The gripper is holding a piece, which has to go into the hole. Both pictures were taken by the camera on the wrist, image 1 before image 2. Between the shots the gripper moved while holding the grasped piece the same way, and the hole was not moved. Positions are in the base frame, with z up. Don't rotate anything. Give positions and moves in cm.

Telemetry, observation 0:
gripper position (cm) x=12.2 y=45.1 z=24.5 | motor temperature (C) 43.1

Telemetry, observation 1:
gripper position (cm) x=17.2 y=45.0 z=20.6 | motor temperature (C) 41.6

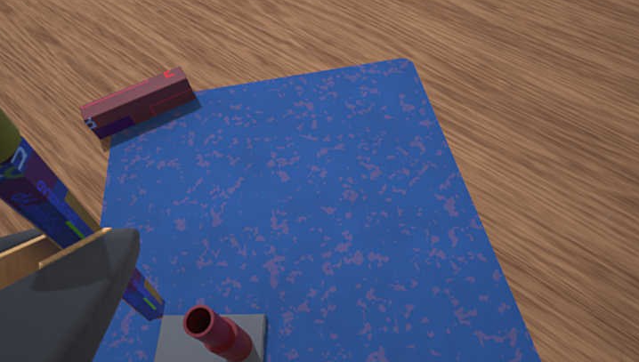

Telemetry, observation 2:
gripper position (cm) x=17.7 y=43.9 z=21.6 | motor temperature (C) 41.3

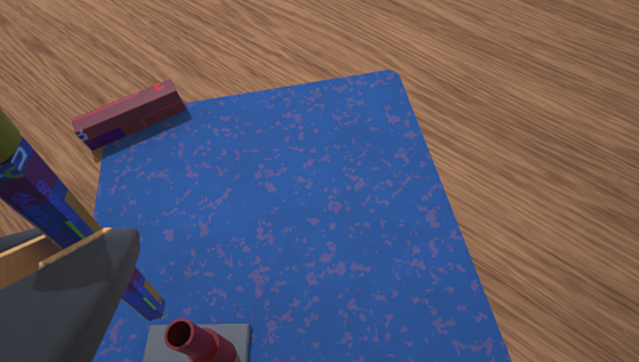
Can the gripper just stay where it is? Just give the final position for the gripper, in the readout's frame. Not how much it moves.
x=17.7 y=43.9 z=21.6

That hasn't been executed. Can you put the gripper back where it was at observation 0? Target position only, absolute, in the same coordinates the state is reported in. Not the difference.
x=12.2 y=45.1 z=24.5
